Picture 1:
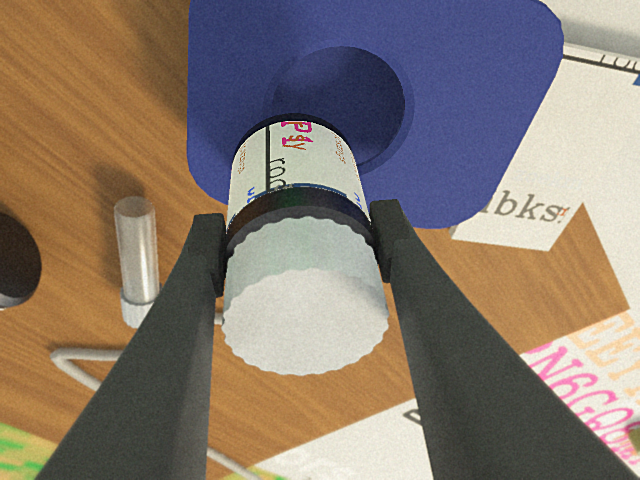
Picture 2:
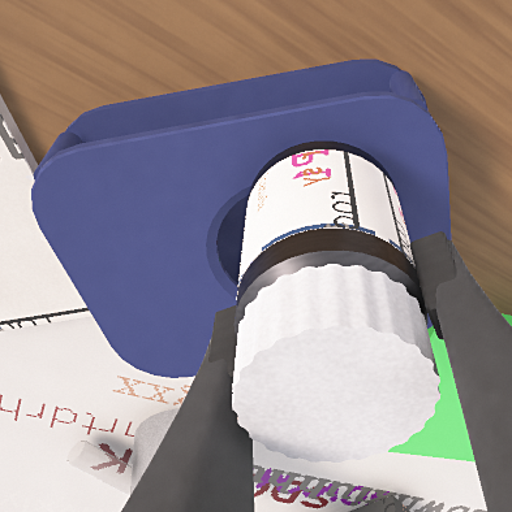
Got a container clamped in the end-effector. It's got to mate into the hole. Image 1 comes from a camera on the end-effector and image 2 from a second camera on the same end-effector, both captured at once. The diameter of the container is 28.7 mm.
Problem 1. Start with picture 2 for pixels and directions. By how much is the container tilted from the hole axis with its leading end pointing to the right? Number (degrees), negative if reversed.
+1
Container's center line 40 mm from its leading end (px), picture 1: (303, 286)

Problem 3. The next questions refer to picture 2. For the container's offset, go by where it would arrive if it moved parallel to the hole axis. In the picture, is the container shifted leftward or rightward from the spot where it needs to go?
It's shifted rightward.
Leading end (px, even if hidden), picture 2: (323, 205)
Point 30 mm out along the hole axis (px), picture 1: (354, 191)
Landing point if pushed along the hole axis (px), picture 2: (322, 196)
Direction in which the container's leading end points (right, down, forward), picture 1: [-0.08, -0.66, 0.75]

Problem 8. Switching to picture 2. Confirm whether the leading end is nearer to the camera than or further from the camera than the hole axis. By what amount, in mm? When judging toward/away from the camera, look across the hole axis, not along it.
Nearer, 13 mm
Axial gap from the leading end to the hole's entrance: 4 mm
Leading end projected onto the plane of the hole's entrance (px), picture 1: (293, 156)
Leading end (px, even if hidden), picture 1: (293, 164)
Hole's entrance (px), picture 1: (338, 116)
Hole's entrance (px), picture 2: (291, 253)
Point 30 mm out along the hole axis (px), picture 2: (294, 352)
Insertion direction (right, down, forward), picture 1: [-0.07, -0.66, 0.75]
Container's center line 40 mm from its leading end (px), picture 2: (334, 351)
